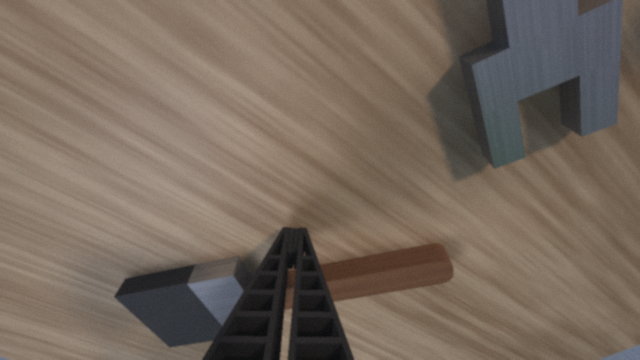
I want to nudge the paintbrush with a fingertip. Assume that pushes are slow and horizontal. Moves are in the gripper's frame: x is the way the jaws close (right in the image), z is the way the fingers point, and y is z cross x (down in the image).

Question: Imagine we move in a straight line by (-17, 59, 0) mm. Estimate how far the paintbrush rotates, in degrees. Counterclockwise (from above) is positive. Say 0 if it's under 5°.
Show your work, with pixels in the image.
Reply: The push goes from (294, 236) to (269, 306).
In the image, it goes mostly down.
The center of mass is at (251, 296).
The push's line passes right of the center of mass.
Pushing down, right of the center of mass, turns it clockwise.
Answer: -22

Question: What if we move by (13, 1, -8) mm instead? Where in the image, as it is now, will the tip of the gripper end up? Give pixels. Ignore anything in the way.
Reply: (320, 250)
